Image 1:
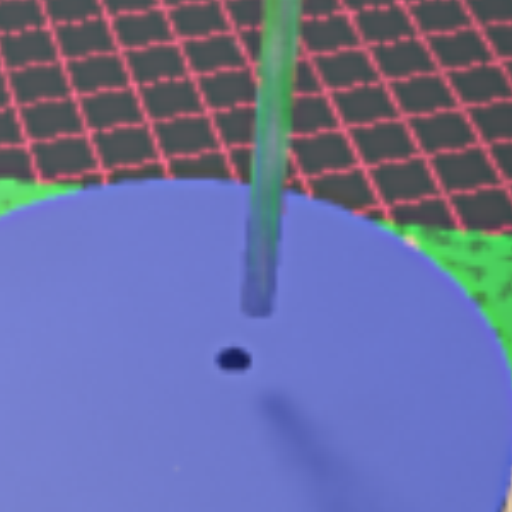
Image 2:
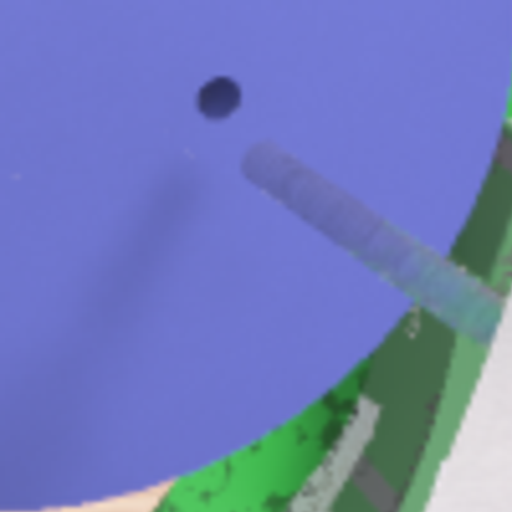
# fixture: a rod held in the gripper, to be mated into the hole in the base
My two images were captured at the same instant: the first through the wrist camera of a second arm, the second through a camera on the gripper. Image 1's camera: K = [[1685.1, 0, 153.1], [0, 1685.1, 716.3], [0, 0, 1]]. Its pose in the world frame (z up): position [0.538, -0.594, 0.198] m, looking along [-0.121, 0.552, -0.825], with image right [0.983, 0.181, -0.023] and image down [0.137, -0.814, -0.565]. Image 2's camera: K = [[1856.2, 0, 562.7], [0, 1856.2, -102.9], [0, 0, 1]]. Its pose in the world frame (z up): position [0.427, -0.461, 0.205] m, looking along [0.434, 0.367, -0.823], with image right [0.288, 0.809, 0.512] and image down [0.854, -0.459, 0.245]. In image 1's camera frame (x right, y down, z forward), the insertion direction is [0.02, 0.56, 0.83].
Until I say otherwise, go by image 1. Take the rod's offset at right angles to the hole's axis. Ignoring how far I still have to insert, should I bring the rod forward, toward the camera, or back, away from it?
I should bring it back.

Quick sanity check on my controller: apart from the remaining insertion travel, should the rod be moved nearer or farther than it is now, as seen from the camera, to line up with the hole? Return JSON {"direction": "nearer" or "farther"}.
{"direction": "farther"}

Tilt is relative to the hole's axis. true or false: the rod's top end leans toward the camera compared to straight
false

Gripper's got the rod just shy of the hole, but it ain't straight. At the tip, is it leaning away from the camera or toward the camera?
Toward

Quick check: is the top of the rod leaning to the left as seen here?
No.

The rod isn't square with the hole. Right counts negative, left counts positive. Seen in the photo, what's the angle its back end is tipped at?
-2°

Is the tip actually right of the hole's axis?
Yes

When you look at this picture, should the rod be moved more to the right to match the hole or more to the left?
left
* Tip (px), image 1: [256, 308]
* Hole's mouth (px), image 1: [234, 359]
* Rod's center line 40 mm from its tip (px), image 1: [283, 4]
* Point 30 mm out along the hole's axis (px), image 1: [238, 171]
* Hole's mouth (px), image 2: [219, 99]
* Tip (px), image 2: [261, 161]
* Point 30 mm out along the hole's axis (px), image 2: [344, 215]
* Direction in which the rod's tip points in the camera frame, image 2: [-0.60, -0.22, 0.77]
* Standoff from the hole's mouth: 10 mm
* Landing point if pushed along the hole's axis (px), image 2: [223, 125]
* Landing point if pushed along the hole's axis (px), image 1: [254, 365]

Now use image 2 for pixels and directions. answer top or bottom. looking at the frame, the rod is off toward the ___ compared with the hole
bottom

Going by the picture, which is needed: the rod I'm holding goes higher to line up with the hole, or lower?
higher
